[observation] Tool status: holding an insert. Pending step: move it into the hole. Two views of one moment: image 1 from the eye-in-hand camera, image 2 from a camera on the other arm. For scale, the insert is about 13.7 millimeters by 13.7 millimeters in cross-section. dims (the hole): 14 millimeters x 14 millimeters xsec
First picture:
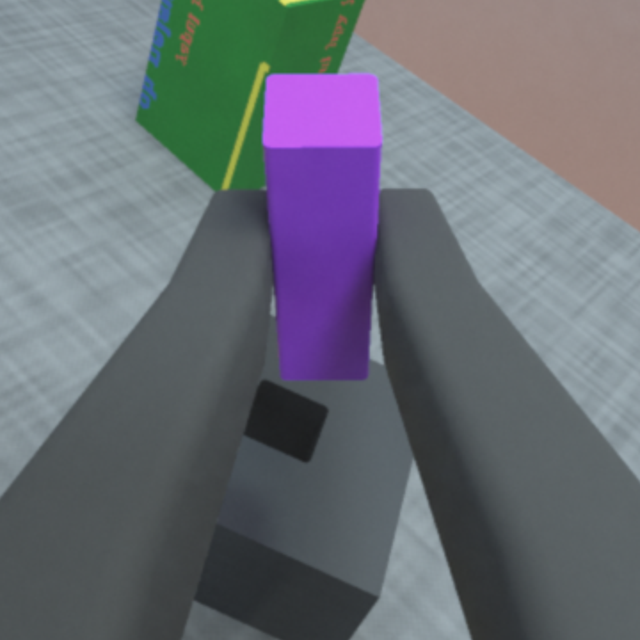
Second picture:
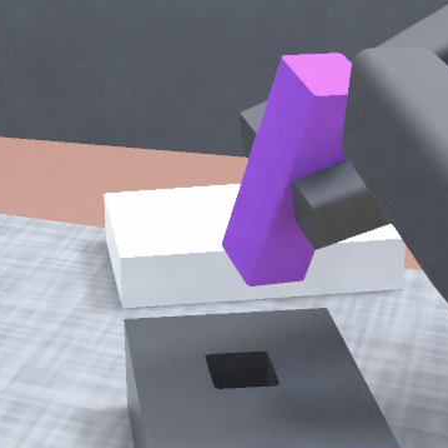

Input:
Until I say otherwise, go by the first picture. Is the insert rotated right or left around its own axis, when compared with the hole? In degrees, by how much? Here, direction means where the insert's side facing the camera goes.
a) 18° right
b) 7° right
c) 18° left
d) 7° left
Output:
a
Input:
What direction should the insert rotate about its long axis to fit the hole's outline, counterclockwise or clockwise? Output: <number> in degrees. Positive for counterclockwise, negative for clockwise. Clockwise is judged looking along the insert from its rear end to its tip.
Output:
-18
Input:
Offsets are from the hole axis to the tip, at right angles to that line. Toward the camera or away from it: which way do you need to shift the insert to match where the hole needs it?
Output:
Away
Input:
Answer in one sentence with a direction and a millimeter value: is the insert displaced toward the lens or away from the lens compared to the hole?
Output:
It is displaced 5 mm toward the lens.
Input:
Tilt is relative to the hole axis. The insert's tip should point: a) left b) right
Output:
a
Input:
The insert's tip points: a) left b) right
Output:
b
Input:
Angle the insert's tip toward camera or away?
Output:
toward
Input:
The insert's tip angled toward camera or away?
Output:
away
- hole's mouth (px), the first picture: (284, 419)
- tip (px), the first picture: (324, 343)
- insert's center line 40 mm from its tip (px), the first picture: (322, 157)
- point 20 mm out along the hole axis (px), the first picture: (318, 347)
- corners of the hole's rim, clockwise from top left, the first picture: (262, 377), (330, 407), (309, 464), (236, 432)
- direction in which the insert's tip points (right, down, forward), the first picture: [0.00, 0.69, 0.72]
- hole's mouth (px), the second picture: (241, 369)
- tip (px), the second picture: (262, 261)
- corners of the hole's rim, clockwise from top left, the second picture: (204, 354), (266, 350), (280, 385), (214, 389)
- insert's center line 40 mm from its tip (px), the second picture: (316, 107)
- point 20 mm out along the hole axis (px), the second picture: (241, 288)
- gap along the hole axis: 2.6 cm
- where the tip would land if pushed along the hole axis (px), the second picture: (262, 367)
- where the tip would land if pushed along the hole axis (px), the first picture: (279, 439)
